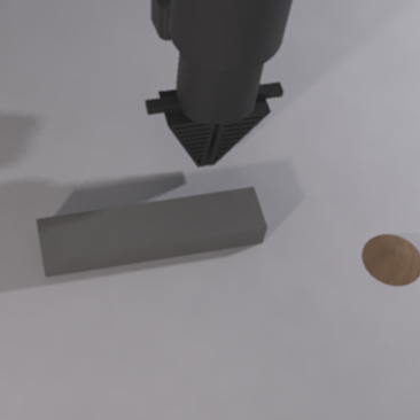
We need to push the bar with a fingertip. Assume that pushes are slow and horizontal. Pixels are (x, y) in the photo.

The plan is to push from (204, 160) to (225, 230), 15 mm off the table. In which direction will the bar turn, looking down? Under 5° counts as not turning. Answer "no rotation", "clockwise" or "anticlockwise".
clockwise
